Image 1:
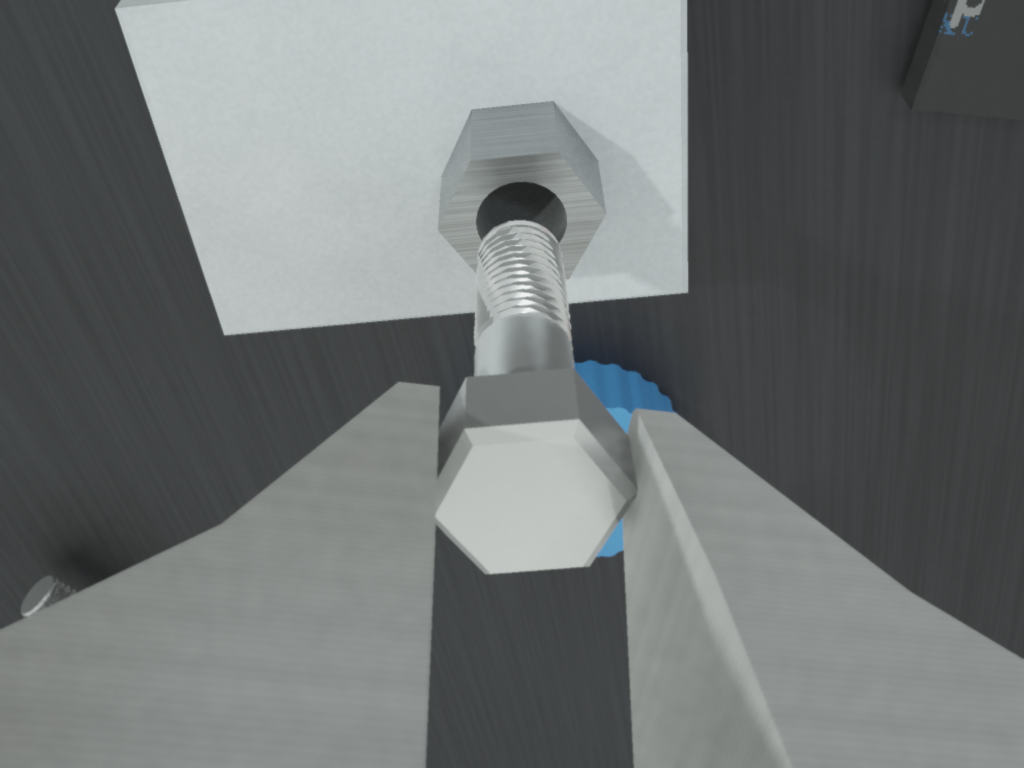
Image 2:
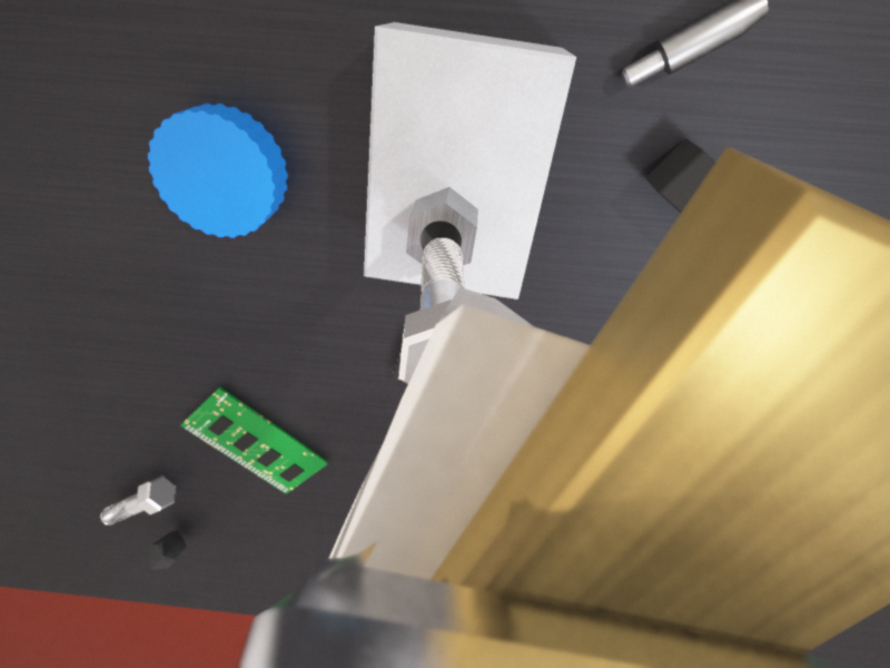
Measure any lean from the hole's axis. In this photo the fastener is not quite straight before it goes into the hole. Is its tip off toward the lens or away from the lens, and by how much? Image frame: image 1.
Away from the lens, 5°
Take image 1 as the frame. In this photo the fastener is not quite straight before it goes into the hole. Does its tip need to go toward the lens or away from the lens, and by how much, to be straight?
Toward the lens, 5°
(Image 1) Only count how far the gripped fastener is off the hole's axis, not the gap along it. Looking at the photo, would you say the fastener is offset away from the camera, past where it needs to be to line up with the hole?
No
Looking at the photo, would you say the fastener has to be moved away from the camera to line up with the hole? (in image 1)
Yes
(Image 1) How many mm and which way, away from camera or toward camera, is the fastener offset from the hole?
1 mm toward the camera.
